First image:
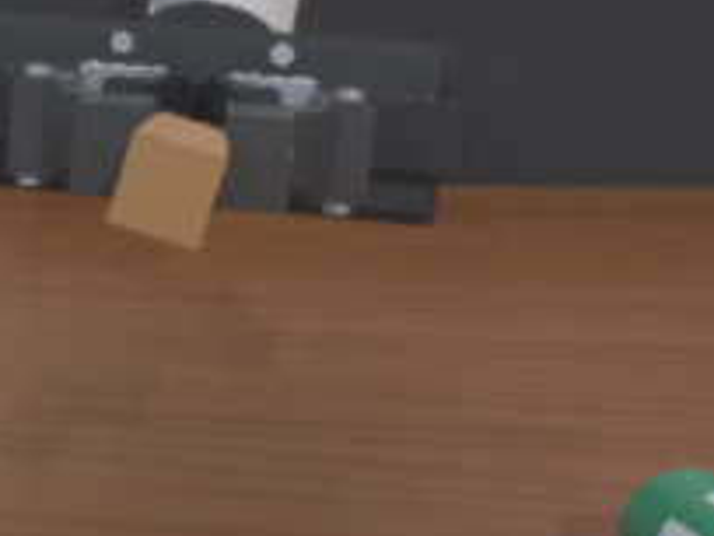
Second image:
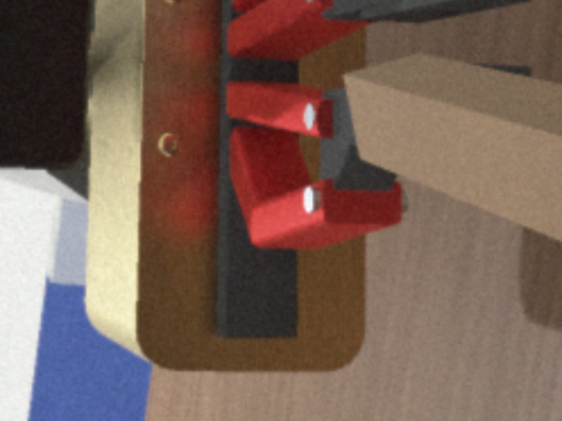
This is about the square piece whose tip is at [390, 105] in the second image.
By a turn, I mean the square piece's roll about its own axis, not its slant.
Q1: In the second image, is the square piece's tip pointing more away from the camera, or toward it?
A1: away
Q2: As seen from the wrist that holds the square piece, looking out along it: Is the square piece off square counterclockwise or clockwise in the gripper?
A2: counterclockwise
